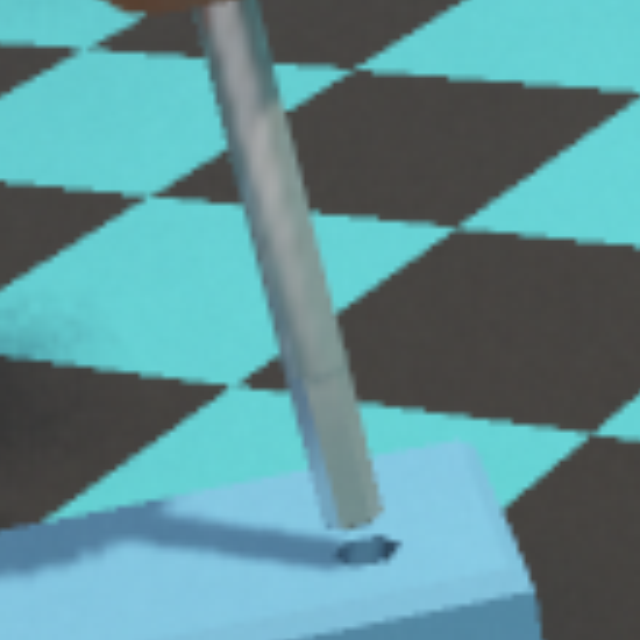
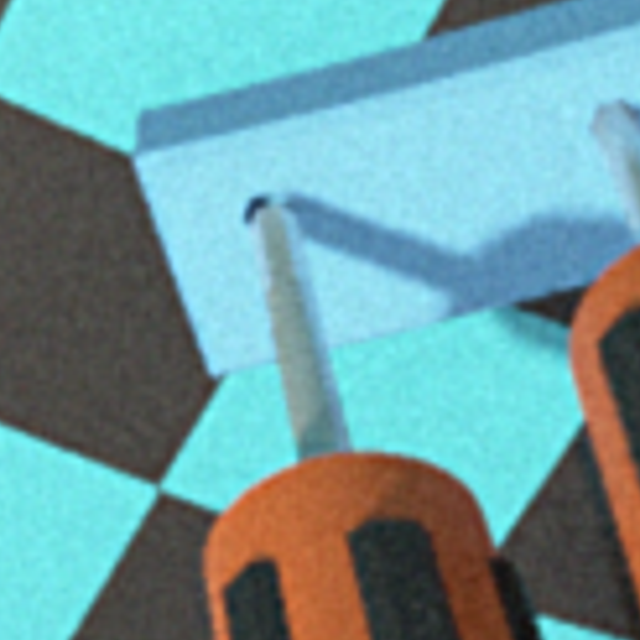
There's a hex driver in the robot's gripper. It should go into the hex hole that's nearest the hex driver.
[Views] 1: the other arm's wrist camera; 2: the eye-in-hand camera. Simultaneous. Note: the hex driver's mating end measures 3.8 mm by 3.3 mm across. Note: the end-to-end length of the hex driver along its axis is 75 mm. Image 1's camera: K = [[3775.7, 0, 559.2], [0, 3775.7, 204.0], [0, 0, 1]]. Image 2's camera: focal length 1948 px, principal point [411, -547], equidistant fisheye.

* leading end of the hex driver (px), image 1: [354, 521]
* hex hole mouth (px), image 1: [366, 551]
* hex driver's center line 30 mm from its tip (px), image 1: [236, 51]
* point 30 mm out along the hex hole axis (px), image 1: [290, 94]
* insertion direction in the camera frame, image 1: [0.13, 0.92, 0.36]
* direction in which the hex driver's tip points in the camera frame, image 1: [0.22, 0.95, 0.23]
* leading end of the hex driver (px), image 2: [273, 221]
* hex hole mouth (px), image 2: [268, 214]
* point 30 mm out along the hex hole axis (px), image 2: [278, 428]
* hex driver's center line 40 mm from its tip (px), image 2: [355, 583]
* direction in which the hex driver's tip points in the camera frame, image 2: [-0.18, -0.23, 0.96]
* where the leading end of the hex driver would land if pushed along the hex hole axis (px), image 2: [272, 206]
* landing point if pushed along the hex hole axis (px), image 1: [360, 557]
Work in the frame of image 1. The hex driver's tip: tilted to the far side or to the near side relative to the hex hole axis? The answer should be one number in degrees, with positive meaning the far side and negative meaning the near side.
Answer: -8
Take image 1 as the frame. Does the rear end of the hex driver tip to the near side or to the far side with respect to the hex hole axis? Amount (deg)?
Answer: far side, 8°
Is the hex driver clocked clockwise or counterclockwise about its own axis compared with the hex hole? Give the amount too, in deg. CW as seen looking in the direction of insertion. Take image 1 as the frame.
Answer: Unclear from this view: somewhere between 10° clockwise and 20° counterclockwise. I'd look again from closer, or from another side.
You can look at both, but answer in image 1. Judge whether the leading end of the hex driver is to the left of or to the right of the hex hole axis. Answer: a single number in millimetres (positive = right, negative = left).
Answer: 0
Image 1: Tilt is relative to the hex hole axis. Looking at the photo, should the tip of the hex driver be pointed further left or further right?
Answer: It should be pointed further left.
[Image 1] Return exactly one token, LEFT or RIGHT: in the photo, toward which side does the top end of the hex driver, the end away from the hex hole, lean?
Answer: LEFT
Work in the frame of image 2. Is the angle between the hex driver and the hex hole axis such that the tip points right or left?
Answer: left
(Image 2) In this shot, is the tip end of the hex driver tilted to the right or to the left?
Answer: It's tilted to the left.
